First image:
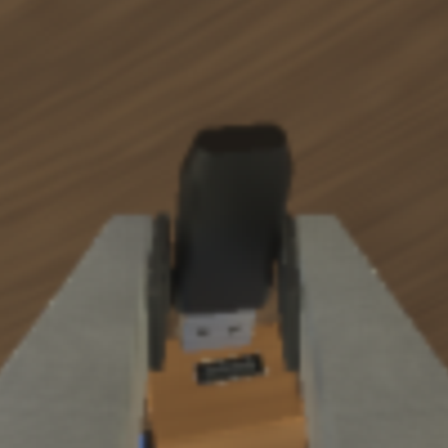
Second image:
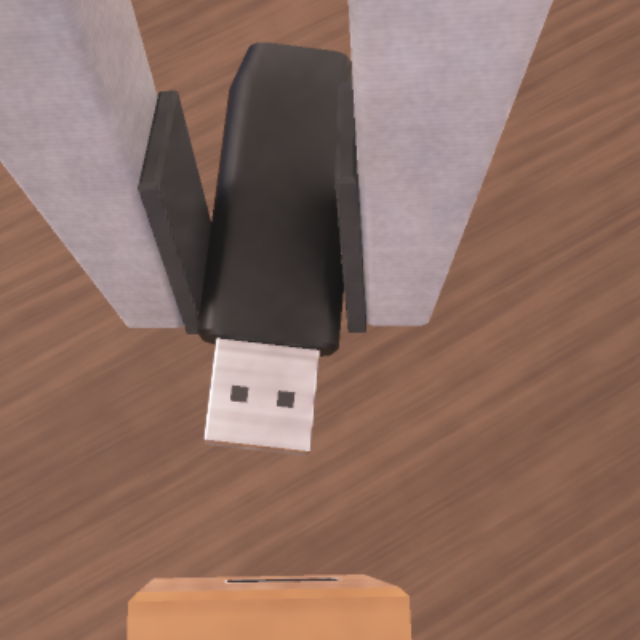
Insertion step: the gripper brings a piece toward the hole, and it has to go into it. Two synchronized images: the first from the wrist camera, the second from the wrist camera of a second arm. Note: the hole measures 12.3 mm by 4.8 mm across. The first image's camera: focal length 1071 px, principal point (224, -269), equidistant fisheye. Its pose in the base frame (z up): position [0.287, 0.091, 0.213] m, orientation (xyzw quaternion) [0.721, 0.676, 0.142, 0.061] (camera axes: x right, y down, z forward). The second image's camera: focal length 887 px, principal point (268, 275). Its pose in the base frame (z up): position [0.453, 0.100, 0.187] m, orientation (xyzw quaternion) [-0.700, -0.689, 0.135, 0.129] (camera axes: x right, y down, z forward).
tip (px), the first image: (213, 339)
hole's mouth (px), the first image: (229, 369)
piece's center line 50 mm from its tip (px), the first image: (241, 138)
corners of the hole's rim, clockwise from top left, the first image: (194, 364), (259, 353), (265, 373), (198, 384)
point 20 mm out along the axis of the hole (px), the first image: (226, 307)
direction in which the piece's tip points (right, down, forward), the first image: [-0.09, 0.93, 0.36]
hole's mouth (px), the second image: (282, 580)
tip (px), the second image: (256, 449)
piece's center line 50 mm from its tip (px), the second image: (298, 57)
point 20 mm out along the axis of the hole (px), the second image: (279, 402)
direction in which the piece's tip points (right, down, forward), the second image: [-0.11, 0.96, -0.27]
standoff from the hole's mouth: 14 mm
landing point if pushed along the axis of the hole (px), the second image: (257, 582)
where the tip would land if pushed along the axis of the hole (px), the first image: (216, 382)
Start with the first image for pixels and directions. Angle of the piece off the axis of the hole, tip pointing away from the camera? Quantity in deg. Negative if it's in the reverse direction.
-1
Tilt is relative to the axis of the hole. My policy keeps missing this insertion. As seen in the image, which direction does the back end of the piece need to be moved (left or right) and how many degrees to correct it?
Left, 7 degrees
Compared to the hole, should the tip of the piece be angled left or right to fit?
Right.
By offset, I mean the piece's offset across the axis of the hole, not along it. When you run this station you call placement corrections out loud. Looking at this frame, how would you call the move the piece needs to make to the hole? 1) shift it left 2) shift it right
2
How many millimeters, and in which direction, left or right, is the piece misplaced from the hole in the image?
3 mm, left
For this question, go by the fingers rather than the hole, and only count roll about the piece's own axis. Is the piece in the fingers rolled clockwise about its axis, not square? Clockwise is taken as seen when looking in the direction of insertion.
no
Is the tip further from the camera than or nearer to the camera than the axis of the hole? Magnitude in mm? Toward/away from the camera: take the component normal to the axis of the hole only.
nearer, 3 mm
